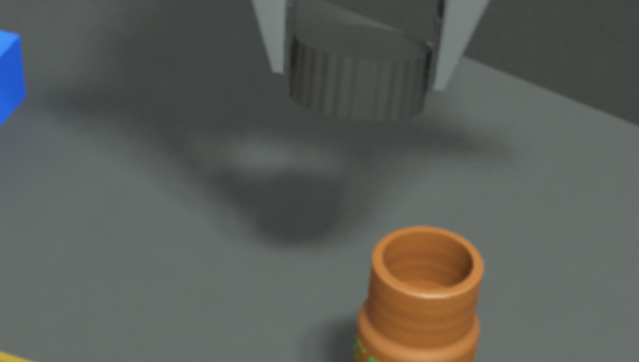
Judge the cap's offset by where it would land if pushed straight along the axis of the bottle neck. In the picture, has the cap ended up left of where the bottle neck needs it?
Yes
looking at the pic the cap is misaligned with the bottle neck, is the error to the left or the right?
to the left
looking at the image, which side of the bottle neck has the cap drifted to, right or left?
left
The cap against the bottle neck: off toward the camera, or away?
away
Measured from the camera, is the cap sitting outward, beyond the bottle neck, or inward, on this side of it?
Outward
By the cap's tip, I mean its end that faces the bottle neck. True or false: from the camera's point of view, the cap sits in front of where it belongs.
False
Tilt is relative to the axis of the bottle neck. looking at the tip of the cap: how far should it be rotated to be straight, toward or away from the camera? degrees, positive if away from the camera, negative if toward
+16.5°
